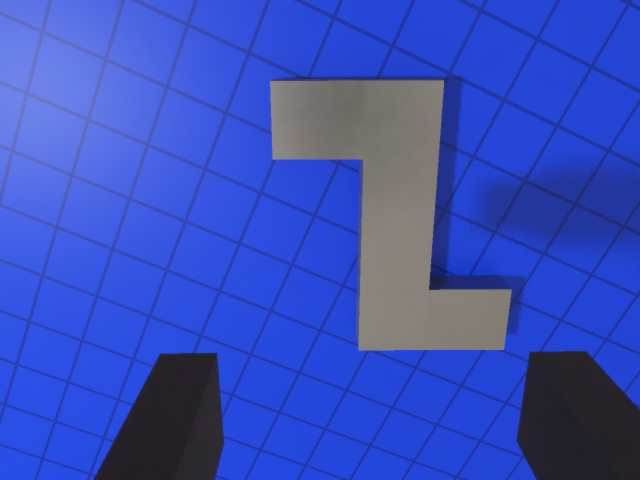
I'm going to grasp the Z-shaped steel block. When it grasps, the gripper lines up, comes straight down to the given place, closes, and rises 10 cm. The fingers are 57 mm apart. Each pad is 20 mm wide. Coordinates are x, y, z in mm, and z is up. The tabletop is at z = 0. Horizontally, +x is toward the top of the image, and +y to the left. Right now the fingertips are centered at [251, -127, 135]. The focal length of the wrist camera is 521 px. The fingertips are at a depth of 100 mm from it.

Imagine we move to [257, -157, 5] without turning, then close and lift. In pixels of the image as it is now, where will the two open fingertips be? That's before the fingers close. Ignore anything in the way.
[345, 195] and [479, 194]

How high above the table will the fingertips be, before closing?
5 mm

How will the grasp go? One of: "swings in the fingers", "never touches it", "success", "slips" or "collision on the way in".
success

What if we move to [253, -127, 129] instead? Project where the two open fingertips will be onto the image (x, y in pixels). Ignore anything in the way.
[226, 372] and [510, 371]

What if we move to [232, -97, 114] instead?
[116, 409] and [353, 407]

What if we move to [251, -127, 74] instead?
[256, 271] and [446, 270]

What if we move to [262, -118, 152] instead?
[141, 404] and [509, 402]

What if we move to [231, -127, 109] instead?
[245, 399] and [471, 398]

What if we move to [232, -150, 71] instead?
[331, 323] and [509, 322]

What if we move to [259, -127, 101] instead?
[243, 285] and [473, 284]
